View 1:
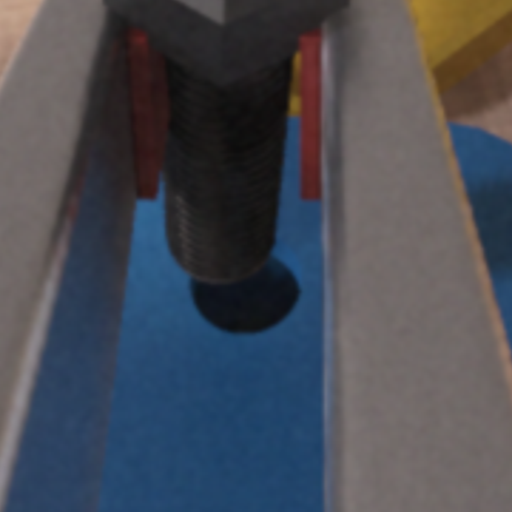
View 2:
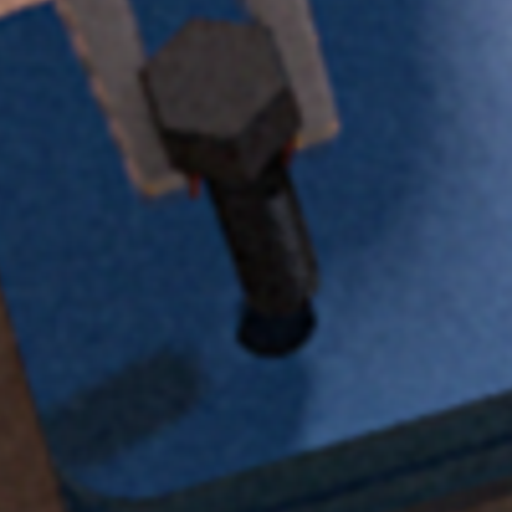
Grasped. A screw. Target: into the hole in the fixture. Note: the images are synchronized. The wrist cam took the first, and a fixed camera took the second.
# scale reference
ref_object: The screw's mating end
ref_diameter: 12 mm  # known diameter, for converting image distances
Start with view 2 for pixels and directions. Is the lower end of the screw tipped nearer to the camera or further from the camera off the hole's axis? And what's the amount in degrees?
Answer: 1° nearer
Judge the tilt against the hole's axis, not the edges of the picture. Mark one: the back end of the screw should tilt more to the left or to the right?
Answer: right
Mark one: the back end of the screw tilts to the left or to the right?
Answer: left
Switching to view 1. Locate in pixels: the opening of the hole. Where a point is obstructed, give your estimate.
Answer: [245, 280]
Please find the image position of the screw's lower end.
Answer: [221, 234]
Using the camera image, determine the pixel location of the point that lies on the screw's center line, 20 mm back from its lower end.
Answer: [223, 143]
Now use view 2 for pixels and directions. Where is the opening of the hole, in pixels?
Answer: [273, 320]
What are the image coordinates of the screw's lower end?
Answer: [281, 280]
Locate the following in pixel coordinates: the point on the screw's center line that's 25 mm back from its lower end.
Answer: [254, 198]
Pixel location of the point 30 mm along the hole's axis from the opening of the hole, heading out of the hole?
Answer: [255, 224]
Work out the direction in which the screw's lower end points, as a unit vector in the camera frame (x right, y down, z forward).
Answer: [0.07, 0.49, 0.87]
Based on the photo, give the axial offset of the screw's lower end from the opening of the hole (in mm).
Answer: 11.3
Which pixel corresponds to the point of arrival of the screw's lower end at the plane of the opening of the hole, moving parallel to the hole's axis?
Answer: [288, 316]
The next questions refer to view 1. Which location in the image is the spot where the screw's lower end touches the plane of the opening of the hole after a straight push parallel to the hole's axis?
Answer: [226, 280]
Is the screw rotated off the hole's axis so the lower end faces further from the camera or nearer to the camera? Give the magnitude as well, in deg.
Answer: 2° further
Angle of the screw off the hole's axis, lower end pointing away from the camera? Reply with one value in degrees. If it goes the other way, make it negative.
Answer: 2
